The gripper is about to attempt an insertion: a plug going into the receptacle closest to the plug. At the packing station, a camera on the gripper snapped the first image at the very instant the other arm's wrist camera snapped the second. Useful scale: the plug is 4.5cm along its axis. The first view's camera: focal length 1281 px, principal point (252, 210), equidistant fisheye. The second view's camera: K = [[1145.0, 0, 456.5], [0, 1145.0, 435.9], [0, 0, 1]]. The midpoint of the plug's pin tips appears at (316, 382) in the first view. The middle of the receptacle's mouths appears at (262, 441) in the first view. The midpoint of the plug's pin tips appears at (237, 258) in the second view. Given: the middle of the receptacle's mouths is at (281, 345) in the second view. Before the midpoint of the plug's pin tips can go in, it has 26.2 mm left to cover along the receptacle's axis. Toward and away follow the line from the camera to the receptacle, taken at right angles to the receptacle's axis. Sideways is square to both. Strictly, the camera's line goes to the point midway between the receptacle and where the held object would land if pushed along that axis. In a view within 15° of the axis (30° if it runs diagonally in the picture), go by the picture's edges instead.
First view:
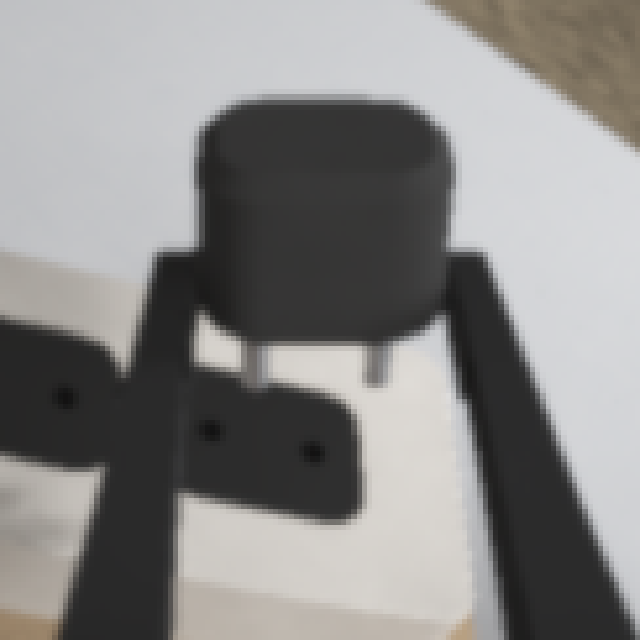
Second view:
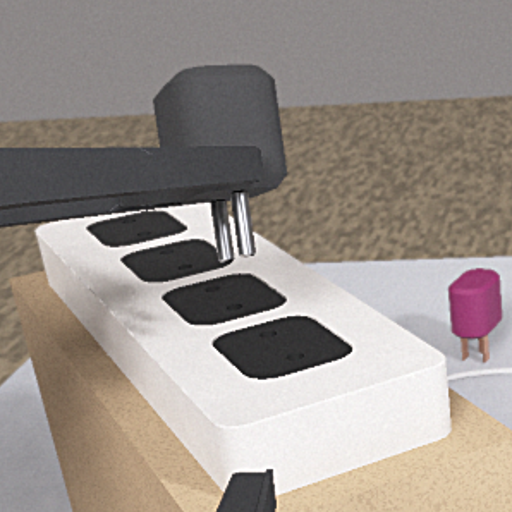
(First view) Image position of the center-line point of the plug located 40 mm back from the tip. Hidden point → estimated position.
(324, 165)

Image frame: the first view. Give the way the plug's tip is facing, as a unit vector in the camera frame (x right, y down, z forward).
[0.00, 0.83, 0.56]

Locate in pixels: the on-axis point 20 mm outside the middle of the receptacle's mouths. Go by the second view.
(270, 274)

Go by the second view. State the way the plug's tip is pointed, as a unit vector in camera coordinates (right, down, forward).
[0.12, 0.98, 0.13]

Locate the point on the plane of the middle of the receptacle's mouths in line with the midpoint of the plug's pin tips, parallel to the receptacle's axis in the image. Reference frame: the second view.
(253, 352)

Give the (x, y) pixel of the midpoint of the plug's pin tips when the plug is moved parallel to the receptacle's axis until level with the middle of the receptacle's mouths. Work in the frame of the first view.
(260, 477)

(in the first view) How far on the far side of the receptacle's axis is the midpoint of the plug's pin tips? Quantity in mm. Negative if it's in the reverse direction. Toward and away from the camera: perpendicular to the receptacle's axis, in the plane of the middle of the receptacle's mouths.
-7

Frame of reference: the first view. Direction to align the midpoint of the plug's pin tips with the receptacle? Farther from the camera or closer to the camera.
farther

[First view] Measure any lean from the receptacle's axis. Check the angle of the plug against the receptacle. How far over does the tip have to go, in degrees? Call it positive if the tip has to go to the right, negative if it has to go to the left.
-21°

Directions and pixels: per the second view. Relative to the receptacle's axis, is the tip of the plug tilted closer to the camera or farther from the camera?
closer

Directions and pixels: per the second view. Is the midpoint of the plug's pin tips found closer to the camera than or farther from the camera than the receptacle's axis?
closer
